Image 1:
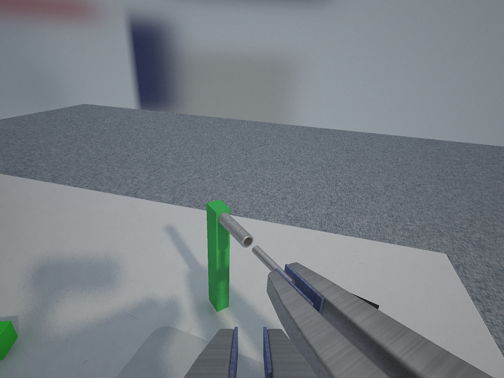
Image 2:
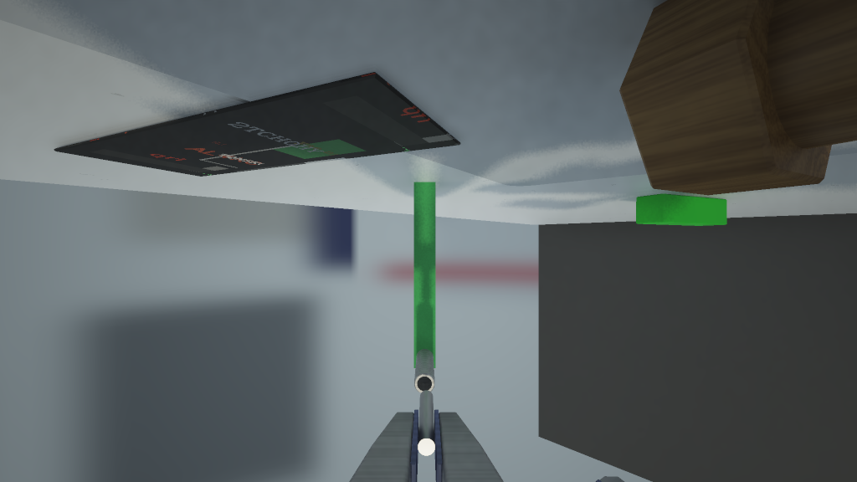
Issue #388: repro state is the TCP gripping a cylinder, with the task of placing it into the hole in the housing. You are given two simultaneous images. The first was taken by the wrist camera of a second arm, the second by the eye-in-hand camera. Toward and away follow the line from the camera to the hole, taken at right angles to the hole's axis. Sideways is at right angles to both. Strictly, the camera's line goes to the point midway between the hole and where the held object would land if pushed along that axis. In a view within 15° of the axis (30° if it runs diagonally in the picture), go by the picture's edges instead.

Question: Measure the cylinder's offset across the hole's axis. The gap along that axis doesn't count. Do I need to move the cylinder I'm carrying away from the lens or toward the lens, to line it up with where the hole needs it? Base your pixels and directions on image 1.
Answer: I need to move it away from the lens.
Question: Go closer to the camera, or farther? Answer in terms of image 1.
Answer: Farther.
